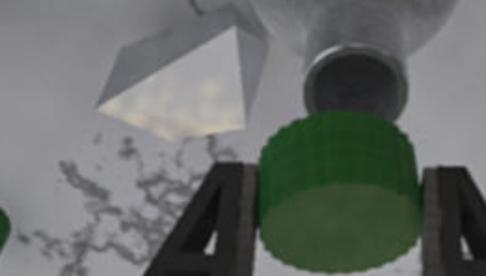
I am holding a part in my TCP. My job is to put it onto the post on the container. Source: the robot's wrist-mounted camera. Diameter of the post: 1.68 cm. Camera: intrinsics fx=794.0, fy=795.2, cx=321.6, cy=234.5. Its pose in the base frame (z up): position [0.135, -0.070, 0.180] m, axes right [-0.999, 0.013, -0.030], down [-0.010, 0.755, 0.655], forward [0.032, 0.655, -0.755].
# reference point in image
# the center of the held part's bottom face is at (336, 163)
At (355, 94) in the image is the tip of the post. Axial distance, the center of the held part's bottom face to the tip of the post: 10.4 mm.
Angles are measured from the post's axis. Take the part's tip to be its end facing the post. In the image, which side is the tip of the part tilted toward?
Left
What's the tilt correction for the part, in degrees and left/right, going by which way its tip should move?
4° right
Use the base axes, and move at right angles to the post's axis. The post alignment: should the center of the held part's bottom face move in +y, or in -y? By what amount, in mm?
-y, 6 mm
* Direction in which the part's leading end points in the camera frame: [-0.05, -0.84, 0.55]
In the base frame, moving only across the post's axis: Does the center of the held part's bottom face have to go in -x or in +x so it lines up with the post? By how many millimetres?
-x, 3 mm
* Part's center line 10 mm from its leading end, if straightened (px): (335, 205)
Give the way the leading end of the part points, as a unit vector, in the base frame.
[0.07, -0.27, -0.96]
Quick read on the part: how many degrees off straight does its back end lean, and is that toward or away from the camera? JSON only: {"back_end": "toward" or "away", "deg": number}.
{"back_end": "away", "deg": 16}
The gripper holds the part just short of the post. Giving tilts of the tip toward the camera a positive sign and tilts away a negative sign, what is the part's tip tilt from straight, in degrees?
+16°
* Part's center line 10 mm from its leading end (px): (340, 218)
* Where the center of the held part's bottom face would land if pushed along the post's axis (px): (337, 124)
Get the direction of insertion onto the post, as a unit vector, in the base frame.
[0.00, 0.00, -1.00]
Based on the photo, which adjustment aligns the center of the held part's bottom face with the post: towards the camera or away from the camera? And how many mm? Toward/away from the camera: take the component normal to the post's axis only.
Towards, 6 mm
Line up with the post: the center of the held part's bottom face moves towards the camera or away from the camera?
Towards
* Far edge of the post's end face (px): (354, 139)
